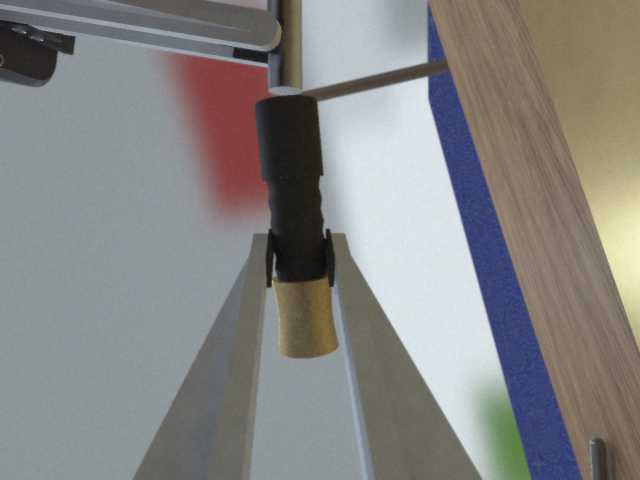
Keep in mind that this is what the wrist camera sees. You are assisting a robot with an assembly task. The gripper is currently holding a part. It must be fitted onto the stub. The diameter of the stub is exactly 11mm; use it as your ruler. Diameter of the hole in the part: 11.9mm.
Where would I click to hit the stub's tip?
(285, 90)
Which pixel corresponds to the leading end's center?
(285, 102)
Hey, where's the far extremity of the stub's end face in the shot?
(285, 95)
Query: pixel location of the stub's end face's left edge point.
(268, 90)
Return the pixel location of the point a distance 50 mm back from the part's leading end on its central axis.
(300, 257)
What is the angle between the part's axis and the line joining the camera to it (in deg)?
78°
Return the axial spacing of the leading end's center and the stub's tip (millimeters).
4 mm
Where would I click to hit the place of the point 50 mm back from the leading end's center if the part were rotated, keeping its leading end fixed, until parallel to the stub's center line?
(287, 258)
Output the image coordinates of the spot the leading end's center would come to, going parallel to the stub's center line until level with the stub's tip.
(285, 88)
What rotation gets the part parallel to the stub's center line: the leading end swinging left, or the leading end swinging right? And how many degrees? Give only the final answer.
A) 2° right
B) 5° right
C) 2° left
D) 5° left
B
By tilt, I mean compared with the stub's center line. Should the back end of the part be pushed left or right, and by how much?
Left, 5°
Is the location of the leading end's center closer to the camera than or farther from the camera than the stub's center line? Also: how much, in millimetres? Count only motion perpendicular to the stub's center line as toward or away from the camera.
closer, 3 mm
